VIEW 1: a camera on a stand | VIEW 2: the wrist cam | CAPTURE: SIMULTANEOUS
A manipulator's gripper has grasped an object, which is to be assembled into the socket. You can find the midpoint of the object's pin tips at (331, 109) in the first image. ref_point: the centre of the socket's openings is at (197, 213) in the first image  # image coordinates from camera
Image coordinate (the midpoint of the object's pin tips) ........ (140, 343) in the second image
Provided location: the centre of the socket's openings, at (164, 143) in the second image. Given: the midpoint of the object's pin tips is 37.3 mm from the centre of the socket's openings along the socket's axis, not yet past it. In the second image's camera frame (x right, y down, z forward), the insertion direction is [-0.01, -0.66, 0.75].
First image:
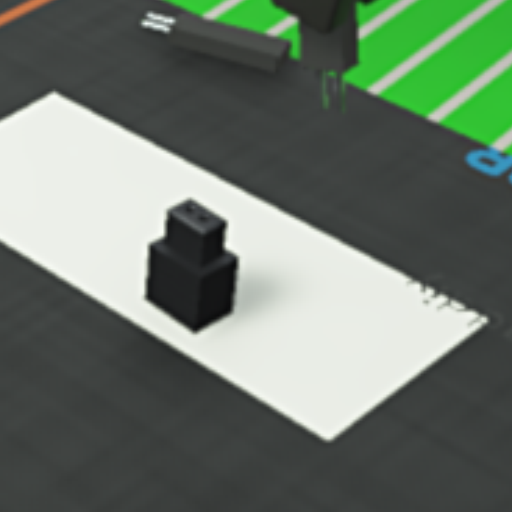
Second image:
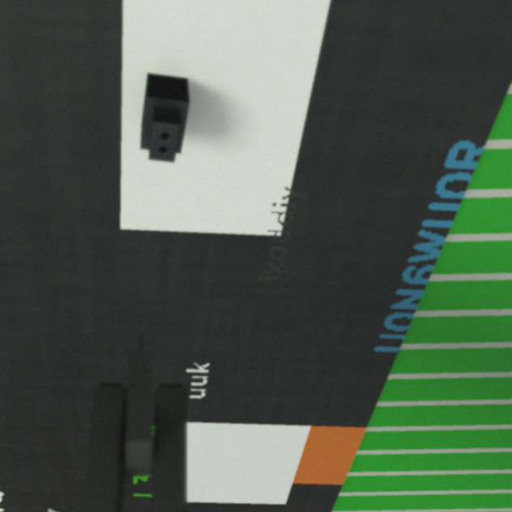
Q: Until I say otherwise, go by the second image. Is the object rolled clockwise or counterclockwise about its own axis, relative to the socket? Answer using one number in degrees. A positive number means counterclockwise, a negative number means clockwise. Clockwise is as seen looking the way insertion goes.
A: 8
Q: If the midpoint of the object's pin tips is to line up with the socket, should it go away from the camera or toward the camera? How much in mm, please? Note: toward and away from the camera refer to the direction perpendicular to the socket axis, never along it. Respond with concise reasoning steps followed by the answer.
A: The second image: tip at (140, 343), socket at (164, 143)
The first image: tip at (331, 109), socket at (197, 213)
Let g be the gap along the axis, d the offset away from the second image's camera, and s the offset to the right in the second image
s ≈ -4.6 mm
In the second image it looks 42.0 mm out along the axis: 0.48 g + 0.88 d + 0.03 s = 42.0
In the first image it looks 18.6 mm out along the axis: 0.81 g - 0.34 d + 0.48 s = 18.6
Solving: g = 37.3 mm, d = 27.6 mm
Answer: 27.6 mm toward
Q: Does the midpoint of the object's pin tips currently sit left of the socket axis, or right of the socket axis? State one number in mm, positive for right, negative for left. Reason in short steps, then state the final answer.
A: Tip at (140, 343), socket at (164, 143)
Gap along the axis ≈ 37.3 mm
Pushed straight in, it lands at (143, 239)
Its miss has a component of 18.7 px left
Scale that way ≈ 4.08 px/mm
Offset = 18.7 / 4.08 = 4.6 mm
Answer: -4.6
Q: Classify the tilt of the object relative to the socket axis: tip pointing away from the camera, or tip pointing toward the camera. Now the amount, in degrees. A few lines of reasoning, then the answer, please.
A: If it were straight, the object would be seen about 46° from end-on
It's seen about 34° from end-on
Its tail end leans 46 - 34 = 12° toward the camera, so its tip points away from the camera
Answer: 12° away
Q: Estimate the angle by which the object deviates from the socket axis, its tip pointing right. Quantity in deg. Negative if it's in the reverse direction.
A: -1
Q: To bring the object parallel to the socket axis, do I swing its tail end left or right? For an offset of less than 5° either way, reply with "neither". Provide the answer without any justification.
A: neither
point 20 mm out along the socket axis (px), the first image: (205, 123)
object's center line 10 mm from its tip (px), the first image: (329, 52)
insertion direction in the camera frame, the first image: [0.06, 0.79, 0.61]
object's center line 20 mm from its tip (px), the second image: (140, 402)
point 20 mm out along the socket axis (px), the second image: (164, 191)
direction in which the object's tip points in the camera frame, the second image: [-0.04, -0.49, 0.87]
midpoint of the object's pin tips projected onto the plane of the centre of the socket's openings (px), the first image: (305, 289)
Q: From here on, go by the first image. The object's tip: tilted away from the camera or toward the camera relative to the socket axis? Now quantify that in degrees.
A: 8° toward
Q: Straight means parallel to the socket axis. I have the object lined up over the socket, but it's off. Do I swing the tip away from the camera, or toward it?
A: Away from the camera.
